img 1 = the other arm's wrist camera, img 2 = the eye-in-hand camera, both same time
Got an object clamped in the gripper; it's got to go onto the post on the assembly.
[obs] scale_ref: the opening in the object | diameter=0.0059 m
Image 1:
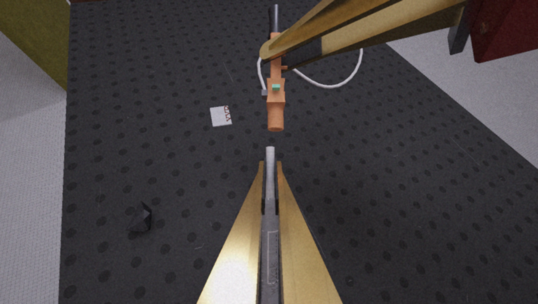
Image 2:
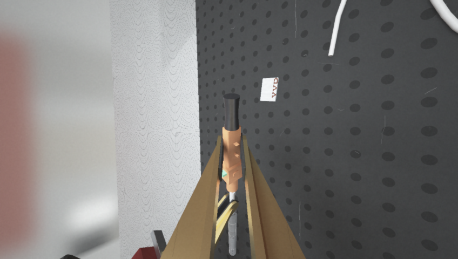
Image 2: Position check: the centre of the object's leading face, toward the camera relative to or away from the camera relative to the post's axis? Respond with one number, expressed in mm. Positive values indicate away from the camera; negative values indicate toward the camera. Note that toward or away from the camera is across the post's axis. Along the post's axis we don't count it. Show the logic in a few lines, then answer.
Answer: Image 2: leading end at (232, 187), post at (232, 191)
Image 1: leading end at (275, 129), post at (270, 147)
Let g be the gap along the axis, d the offset away from image 2's camera, and s the offset to the right in image 2
s ≈ 0.0 mm
In image 2 it looks 3.2 mm out along the axis: 0.59 g + 0.81 d = 3.2
In image 1 it looks 11.6 mm out along the axis: 0.99 g - 0.1 d - 0.13 s = 11.6
Solving: g = 11.3 mm, d = -4.3 mm
Answer: -4.3
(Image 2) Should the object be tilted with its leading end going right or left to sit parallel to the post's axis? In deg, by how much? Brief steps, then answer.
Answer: Leading end at (232, 187)
50 mm back along its center line: (231, 144)
If it were straight, that would be at (231, 144)
The difference has a component of 0.1 px left
At about 1.33 px/mm, that's 0.1 / 1.33 = 0.1 mm
Its rear end leans asin(0.1 / 50) = 0° that way
Answer: 0 degrees
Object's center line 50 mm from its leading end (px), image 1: (275, 59)
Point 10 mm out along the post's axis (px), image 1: (270, 132)
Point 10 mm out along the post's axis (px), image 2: (232, 184)
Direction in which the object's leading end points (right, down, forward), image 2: [0.02, 0.84, 0.53]
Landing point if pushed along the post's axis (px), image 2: (232, 195)
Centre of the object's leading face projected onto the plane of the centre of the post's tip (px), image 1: (275, 146)
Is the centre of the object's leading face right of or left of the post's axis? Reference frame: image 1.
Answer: Right
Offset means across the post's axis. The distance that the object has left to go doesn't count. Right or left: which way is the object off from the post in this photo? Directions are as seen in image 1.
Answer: It's off to the right.
